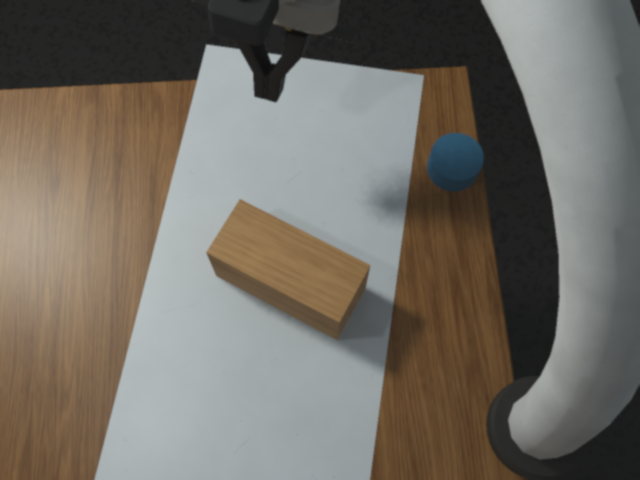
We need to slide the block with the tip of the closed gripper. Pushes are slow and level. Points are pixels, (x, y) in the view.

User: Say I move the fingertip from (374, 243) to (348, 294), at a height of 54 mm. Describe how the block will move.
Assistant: It slides, and turns clockwise by about 25° (seen from above).
